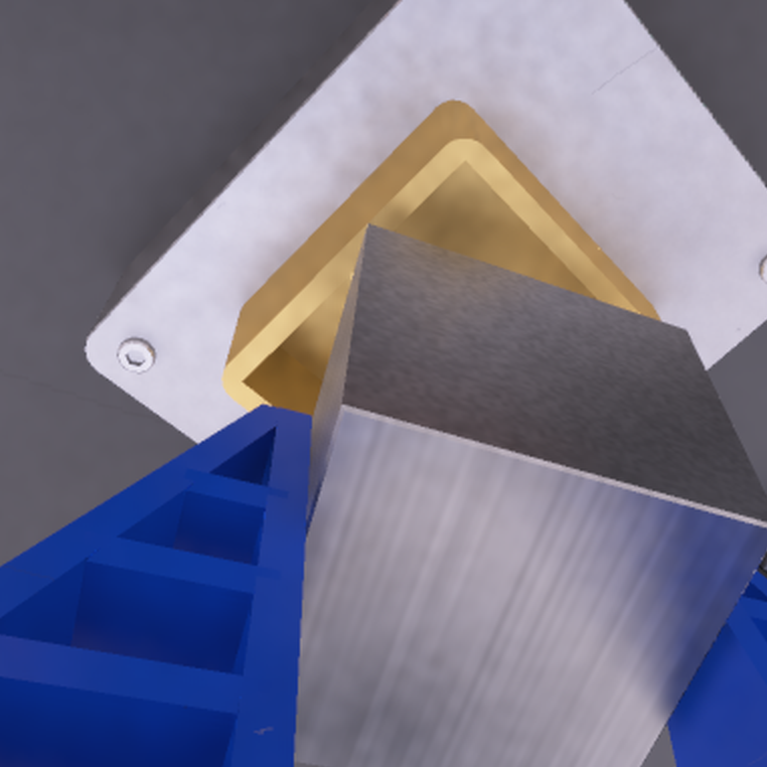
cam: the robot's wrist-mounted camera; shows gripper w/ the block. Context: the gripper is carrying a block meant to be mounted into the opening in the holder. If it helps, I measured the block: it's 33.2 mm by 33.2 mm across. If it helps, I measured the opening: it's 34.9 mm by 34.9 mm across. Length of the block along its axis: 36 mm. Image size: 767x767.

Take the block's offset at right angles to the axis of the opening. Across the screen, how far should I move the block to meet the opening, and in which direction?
1 mm to the left

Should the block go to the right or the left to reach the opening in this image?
The left

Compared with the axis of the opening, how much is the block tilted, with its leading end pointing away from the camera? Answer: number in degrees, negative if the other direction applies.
-1

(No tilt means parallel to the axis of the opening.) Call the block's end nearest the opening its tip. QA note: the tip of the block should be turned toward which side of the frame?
Left

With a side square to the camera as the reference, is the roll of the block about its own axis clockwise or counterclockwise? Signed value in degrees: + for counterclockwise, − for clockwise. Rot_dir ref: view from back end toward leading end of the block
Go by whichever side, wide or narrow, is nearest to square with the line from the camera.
-23

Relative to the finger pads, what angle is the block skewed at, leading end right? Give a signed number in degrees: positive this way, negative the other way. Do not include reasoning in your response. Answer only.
2

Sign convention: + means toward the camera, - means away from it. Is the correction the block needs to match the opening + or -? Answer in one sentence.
The correction is -.

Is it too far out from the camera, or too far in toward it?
Too far in toward the camera, 1 mm.

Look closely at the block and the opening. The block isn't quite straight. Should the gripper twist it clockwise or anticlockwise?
clockwise

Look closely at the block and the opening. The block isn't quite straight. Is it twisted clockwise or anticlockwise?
anticlockwise
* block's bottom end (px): (481, 420)
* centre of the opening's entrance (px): (464, 379)
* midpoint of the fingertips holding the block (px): (482, 486)
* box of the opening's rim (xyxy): [241, 159, 672, 555]
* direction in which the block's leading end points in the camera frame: [-0.13, -0.57, 0.81]
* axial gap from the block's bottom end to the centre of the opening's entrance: 12 mm
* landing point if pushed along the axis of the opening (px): (472, 372)
